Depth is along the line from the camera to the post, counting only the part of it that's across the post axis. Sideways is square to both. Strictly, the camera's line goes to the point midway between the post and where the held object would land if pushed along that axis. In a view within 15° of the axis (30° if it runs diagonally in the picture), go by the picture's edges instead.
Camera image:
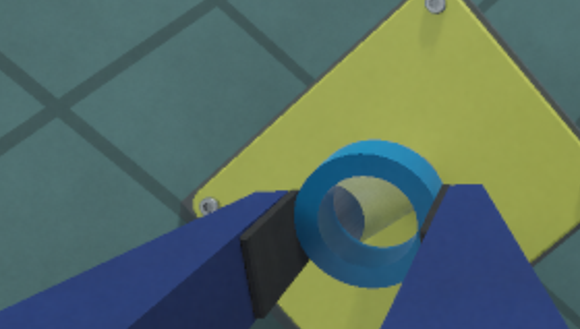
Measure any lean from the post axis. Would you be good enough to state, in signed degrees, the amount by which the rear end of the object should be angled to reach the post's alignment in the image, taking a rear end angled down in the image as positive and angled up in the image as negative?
-11°
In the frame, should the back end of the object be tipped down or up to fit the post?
up
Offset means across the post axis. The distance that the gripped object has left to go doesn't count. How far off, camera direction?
13 mm too close to the camera.
